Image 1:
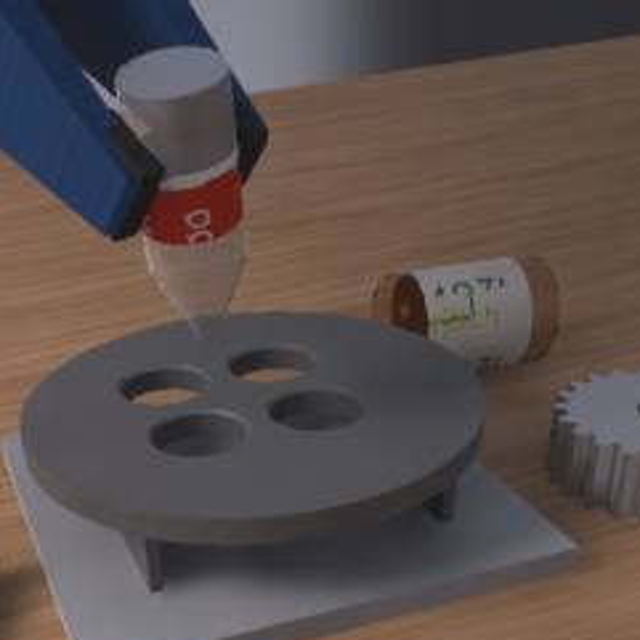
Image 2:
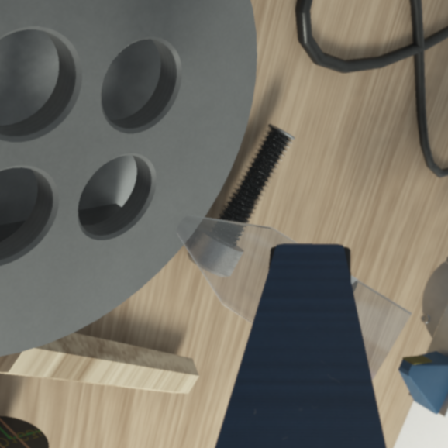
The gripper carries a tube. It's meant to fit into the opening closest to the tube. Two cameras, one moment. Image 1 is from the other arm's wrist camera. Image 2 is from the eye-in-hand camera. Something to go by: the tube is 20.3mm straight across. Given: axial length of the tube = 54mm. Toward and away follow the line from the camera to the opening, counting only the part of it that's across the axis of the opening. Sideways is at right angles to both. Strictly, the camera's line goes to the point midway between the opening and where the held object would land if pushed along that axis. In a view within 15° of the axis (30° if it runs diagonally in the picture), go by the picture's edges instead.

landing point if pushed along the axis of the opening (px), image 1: (214, 427)
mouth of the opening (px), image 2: (118, 197)
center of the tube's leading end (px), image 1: (208, 333)
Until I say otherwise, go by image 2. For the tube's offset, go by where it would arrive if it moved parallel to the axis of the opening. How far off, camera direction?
2.8 mm too close to the camera.
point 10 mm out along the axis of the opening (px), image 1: (196, 391)
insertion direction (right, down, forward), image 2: [-0.80, -0.43, 0.43]
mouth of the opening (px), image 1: (199, 431)
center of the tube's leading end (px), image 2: (183, 224)
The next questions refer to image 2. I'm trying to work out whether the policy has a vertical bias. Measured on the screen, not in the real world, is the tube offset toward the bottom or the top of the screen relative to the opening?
Top
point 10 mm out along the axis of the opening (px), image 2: (146, 215)
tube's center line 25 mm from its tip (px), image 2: (273, 282)
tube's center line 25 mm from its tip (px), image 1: (193, 226)
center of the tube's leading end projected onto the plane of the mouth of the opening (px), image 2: (119, 183)
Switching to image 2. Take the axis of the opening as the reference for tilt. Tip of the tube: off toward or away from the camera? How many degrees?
Toward, 13.9°
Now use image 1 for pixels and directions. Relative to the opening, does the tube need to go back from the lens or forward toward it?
Forward toward the lens, 1.8 mm.
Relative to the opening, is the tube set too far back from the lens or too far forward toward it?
Too far back from the lens, 1.8 mm.
